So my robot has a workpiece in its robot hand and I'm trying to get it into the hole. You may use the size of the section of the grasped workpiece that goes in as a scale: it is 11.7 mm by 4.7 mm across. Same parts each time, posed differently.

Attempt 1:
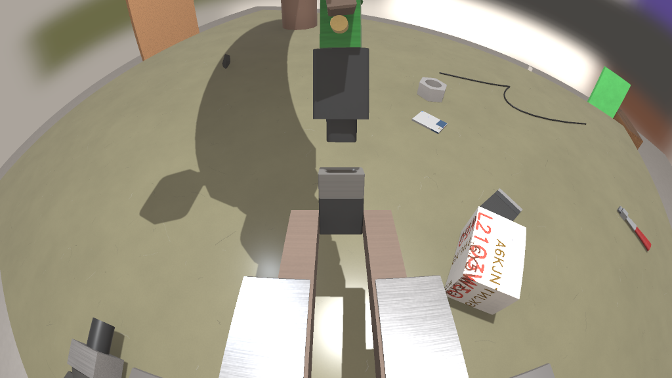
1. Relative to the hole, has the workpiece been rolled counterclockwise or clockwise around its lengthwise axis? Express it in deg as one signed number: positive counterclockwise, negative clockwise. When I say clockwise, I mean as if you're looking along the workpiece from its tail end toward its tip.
-7

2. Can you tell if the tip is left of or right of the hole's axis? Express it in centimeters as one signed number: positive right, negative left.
0.00

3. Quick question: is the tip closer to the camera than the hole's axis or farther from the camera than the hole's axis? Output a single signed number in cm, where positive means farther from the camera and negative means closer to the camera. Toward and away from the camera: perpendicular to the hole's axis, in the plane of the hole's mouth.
-0.17

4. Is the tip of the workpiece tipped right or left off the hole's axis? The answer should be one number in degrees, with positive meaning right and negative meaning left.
0

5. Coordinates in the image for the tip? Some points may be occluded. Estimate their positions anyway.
[341, 141]

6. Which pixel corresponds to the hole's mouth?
[341, 170]

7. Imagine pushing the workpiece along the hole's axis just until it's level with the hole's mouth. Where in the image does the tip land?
[341, 171]

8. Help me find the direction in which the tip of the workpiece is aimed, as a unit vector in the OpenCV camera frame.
[0.00, 0.96, 0.29]

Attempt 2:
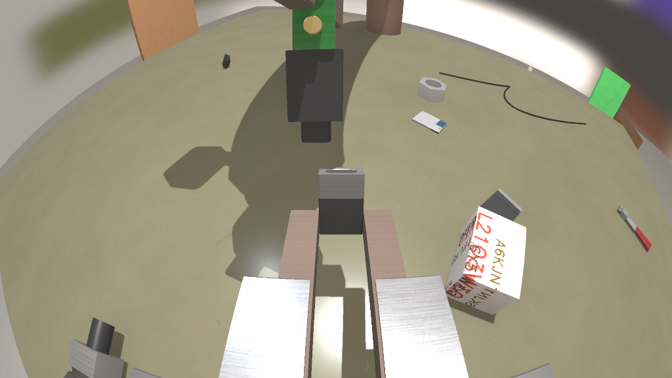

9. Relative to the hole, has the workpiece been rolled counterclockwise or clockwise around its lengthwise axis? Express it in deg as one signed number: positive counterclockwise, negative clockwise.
-1

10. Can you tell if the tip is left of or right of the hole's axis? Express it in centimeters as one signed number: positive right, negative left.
-0.98

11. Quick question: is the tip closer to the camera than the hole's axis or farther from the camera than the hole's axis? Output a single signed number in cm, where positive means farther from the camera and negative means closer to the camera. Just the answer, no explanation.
+0.10

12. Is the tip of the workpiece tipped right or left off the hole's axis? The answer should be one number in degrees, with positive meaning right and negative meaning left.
0

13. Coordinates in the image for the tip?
[316, 141]

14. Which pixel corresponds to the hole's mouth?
[341, 170]

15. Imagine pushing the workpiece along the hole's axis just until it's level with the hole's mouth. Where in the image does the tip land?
[316, 170]

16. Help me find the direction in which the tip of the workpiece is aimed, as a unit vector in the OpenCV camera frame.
[0.00, 0.90, 0.44]

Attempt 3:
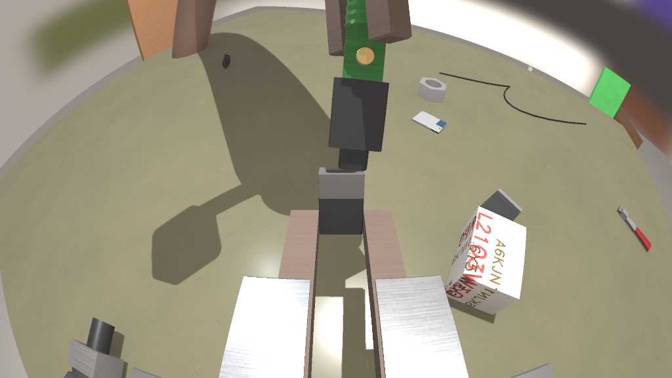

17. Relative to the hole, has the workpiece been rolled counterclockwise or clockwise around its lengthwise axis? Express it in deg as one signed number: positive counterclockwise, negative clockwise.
-1

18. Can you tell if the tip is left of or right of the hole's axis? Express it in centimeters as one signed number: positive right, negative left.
+0.45

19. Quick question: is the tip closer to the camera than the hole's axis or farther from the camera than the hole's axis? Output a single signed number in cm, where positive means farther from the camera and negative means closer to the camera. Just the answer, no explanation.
+0.12

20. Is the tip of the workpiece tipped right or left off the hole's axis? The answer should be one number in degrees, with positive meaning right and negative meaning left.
-5

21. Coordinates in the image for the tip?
[352, 168]

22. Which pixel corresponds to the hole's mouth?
[341, 170]

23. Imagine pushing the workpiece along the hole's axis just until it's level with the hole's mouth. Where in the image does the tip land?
[352, 170]

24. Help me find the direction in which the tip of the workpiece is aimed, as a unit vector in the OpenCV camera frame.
[-0.08, 0.94, 0.34]

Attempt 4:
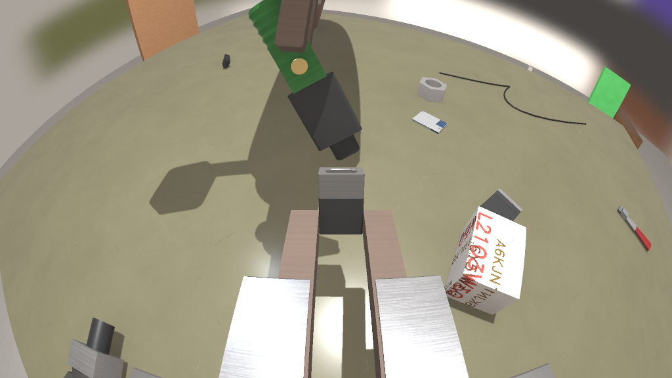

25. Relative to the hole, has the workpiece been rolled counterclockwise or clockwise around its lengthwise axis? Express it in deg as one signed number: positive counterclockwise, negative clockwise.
+3

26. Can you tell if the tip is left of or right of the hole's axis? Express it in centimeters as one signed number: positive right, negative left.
+0.30

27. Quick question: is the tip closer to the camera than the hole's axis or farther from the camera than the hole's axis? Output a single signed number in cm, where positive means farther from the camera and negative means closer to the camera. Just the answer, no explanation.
+1.32

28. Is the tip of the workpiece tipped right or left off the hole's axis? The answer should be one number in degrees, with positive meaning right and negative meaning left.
+27

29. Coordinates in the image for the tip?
[348, 154]

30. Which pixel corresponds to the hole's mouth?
[341, 170]

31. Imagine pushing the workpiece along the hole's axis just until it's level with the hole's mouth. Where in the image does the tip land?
[348, 163]

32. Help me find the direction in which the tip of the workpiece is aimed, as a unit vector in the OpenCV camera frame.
[0.45, 0.77, 0.45]

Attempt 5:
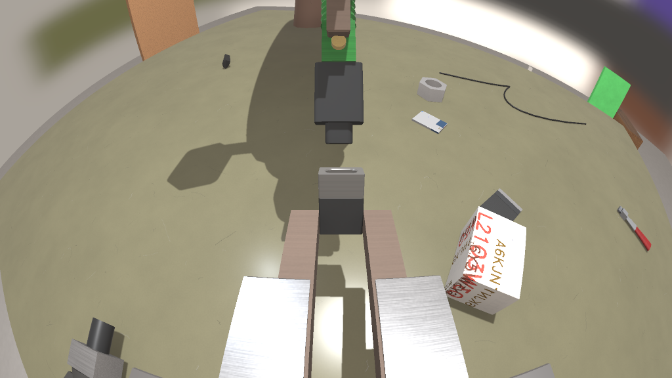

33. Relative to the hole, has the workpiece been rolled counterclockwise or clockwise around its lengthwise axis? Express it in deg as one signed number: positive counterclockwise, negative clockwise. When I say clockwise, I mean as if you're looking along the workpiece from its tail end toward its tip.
0

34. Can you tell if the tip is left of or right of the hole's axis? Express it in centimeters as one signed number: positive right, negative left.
-0.10

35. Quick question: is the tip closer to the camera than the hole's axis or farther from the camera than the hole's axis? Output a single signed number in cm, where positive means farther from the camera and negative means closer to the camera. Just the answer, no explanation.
+0.93

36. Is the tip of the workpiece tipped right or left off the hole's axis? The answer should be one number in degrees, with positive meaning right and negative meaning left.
0

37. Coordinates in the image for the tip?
[339, 143]

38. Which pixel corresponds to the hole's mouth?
[341, 170]

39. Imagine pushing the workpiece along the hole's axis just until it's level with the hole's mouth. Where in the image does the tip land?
[338, 165]

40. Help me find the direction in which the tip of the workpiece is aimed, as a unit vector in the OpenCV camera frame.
[0.00, 1.00, 0.08]

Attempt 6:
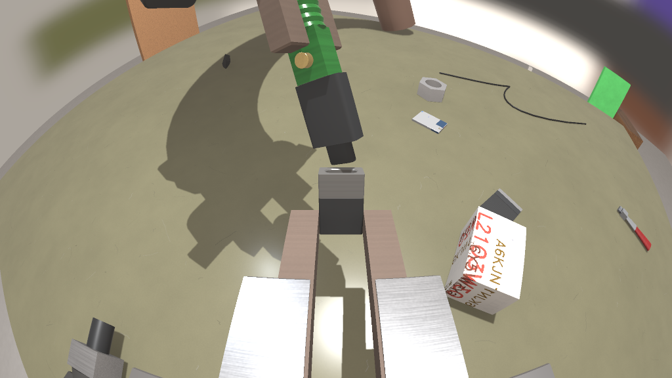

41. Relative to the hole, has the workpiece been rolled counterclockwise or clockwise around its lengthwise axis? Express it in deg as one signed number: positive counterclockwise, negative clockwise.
-29

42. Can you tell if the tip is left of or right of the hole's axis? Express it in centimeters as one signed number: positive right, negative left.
+0.09

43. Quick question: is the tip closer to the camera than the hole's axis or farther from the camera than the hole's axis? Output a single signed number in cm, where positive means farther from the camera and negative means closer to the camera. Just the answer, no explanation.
+0.49

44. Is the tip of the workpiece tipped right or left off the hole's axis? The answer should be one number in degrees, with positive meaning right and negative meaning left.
+15

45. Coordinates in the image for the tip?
[343, 162]

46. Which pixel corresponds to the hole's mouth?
[341, 170]

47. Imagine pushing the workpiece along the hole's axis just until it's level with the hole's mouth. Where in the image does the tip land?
[343, 167]

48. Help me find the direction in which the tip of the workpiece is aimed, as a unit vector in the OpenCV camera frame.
[0.27, 0.91, 0.31]

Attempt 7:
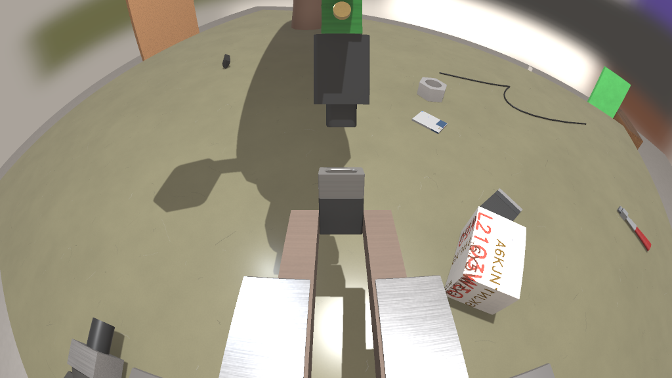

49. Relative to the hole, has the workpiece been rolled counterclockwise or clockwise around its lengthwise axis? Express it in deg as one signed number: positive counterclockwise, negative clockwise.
0

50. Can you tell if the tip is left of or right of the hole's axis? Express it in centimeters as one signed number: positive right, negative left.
0.00

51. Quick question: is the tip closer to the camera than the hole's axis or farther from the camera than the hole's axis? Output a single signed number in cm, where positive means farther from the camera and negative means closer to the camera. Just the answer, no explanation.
0.00

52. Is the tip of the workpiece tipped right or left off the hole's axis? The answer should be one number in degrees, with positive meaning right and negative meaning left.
0

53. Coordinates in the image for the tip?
[341, 126]

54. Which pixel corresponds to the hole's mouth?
[341, 170]

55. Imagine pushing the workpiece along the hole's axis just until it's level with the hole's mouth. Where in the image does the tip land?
[341, 170]

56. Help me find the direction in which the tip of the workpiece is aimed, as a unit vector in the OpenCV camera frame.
[0.00, 0.95, 0.33]

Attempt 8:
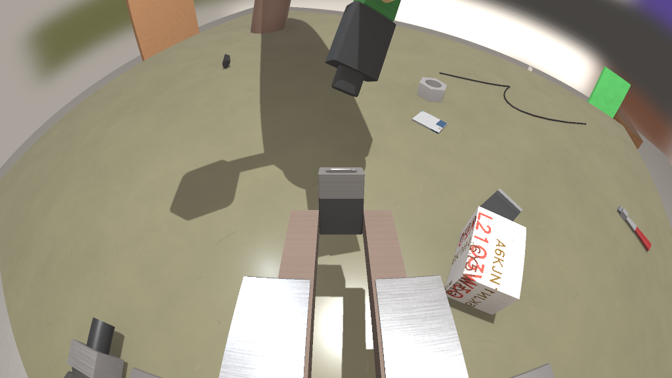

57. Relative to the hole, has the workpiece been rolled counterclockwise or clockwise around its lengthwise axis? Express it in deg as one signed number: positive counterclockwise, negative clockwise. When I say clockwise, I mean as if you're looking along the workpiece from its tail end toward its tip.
+25

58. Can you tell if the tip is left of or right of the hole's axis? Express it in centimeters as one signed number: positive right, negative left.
+0.12

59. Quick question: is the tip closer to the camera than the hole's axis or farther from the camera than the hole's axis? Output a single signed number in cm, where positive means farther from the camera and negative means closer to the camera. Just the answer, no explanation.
+0.10

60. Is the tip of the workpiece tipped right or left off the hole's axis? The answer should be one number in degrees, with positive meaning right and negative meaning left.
-18

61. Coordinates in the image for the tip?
[344, 91]

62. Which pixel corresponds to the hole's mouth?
[341, 170]

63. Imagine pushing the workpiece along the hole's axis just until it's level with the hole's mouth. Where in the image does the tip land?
[344, 170]

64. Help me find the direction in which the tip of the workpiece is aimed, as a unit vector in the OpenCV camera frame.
[-0.31, 0.93, 0.18]
